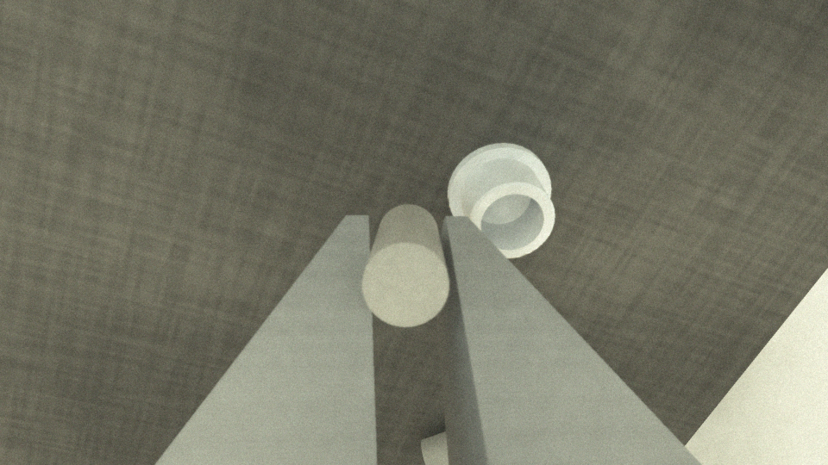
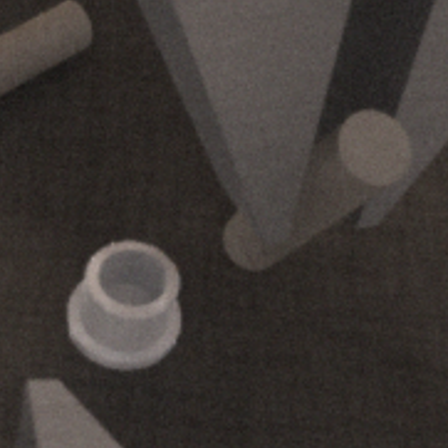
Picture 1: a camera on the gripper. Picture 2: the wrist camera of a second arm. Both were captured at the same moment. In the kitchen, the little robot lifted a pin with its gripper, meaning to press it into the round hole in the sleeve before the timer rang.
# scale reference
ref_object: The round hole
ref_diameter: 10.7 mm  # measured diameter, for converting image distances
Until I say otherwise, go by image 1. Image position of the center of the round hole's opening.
x=512, y=222

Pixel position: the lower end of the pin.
x=408, y=234

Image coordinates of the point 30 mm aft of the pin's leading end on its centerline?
x=405, y=280

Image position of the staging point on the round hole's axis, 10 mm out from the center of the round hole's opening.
x=526, y=254

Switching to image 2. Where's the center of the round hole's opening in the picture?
x=132, y=277

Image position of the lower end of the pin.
x=252, y=240

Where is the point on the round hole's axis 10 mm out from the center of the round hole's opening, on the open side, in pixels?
x=142, y=236

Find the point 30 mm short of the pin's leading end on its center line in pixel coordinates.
x=363, y=156

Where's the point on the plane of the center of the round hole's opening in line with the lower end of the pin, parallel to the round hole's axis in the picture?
x=244, y=261

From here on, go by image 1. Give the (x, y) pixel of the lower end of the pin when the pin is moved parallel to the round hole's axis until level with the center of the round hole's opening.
x=405, y=218

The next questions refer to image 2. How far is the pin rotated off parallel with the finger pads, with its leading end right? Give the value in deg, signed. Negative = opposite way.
-6

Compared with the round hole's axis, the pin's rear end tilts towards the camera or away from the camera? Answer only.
towards

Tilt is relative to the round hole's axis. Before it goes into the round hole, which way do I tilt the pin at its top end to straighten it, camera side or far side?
Far side

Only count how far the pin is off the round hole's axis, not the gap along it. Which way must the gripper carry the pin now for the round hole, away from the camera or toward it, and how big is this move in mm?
Toward the camera, 8.9 mm.

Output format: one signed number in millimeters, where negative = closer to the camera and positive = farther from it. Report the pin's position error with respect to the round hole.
8.9

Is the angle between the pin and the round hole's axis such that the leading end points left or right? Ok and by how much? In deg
left, 15°
